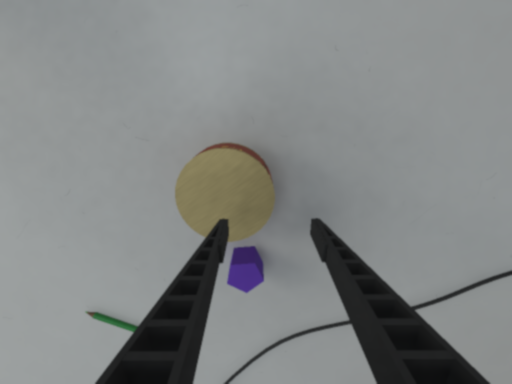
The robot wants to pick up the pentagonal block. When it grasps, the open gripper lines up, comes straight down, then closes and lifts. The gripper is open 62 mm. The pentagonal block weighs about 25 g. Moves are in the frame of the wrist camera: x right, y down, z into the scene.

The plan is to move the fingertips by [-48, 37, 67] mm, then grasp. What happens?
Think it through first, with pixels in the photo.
Open fingertips: [190, 252] and [249, 252]
Their height above the table: 11 mm
Way in: a finger hits the pentagonal block at [250, 268].
Answer: A finger hits the pentagonal block on the way in.

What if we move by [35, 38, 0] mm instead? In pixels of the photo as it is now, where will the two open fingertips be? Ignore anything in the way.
[274, 277] and [356, 276]

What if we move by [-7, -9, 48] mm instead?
[227, 210] and [292, 210]
